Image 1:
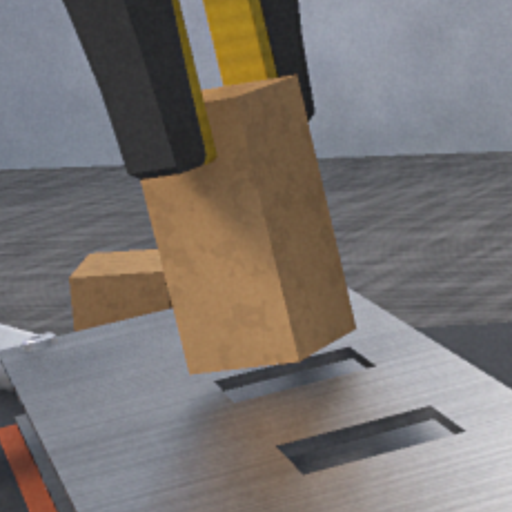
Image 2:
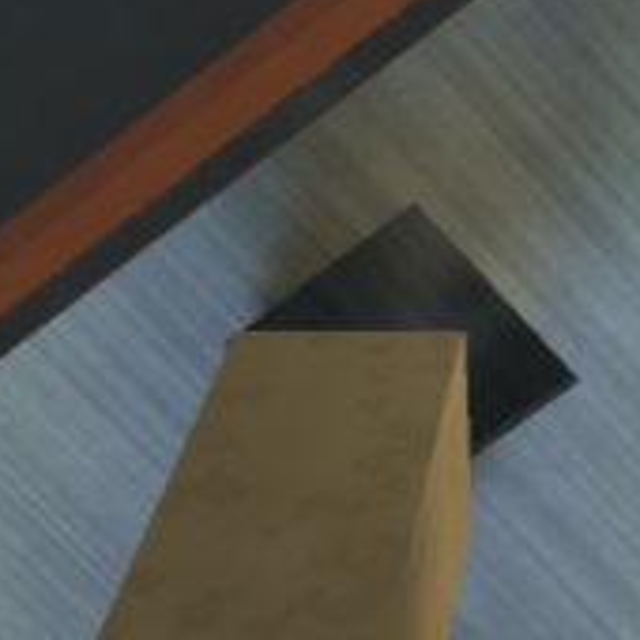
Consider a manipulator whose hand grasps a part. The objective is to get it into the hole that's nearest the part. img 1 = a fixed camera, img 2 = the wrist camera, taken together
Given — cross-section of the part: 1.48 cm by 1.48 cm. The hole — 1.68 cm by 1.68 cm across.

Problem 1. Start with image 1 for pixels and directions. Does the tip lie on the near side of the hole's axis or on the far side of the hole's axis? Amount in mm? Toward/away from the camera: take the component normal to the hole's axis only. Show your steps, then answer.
Image 1: tip at (274, 351), hole at (293, 373)
Image 2: tip at (355, 430), hole at (402, 362)
Let g be the gap along the axis, d the offset away from image 1's camera, and s the offset to the right in image 1
s ≈ -1.6 mm
In image 1 it looks 3.1 mm out along the axis: 0.98 g + 0.18 d = 3.1
In image 2 it looks -1.6 mm across the axis (right is positive): -0.66 d - 0.75 s = -1.6
Solving: g = 2.4 mm, d = 4.2 mm
=> 4.2 mm to the far side
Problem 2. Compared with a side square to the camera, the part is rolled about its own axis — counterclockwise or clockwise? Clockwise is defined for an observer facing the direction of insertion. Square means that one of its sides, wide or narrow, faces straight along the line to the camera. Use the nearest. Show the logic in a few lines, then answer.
Across its tip, its midline runs from (220, 358) to (328, 345)
Square to the camera, that would run from (212, 365) to (335, 337)
So it's rolled about 31° clockwise
=> clockwise
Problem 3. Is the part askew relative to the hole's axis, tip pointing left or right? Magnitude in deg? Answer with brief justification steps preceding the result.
Tip at (274, 351)
30 mm back along its center line: (214, 105)
If it were straight, that would be at (214, 105)
The difference has a component of 0.1 px right
At about 8.74 px/mm, that's 0.1 / 8.74 = 0.0 mm
Its rear end leans asin(0.0 / 30) = 0° that way
=> 0 degrees
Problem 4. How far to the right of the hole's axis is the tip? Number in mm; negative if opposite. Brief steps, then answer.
Tip at (274, 351), hole at (293, 373)
Gap along the axis ≈ 2.3 mm
Pushed straight in, it lands at (278, 370)
Its miss has a component of 13.8 px left
Scale that way ≈ 8.57 px/mm
Offset = 13.8 / 8.57 = 1.6 mm
=> -1.6
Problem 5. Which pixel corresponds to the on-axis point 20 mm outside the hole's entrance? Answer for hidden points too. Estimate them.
(254, 209)
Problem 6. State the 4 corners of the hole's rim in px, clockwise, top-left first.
(213, 380), (349, 346), (377, 366), (234, 402)
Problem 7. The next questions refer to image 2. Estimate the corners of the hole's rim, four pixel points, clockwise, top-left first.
(222, 344), (415, 201), (581, 381), (390, 516)
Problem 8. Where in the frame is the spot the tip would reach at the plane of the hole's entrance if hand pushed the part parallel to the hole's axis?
(362, 410)
